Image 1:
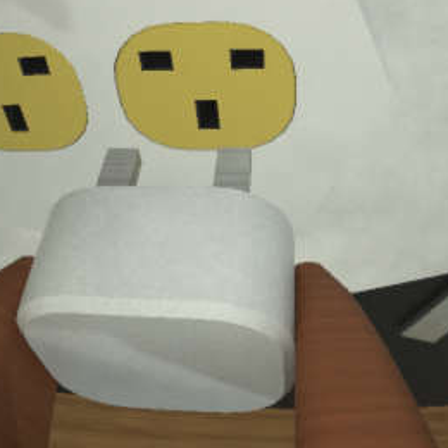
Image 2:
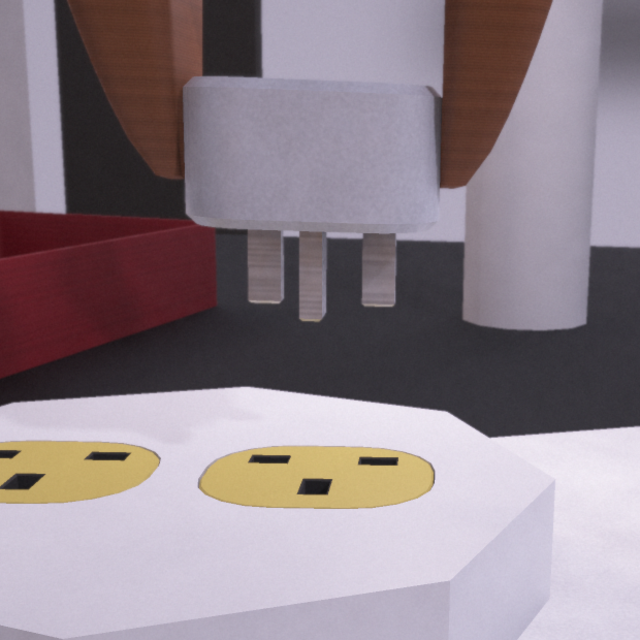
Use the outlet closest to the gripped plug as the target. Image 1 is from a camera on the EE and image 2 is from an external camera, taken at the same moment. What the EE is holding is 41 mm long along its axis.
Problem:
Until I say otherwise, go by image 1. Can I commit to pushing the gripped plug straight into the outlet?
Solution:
Yes. It's lined up and straight, so guide it straight in.
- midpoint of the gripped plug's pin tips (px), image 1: [185, 186]
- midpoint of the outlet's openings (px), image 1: [204, 91]
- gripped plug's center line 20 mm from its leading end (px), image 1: [172, 265]
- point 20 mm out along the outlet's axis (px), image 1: [194, 146]
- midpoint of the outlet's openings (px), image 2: [319, 474]
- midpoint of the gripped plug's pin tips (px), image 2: [317, 311]
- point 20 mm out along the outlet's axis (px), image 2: [318, 374]
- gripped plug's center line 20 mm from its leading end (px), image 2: [317, 204]
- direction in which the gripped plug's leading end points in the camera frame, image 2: [-0.04, 0.97, 0.23]
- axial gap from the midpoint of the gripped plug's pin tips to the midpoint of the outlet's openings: 32.2 mm
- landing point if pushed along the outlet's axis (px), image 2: [318, 474]
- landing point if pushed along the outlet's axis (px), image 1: [203, 91]
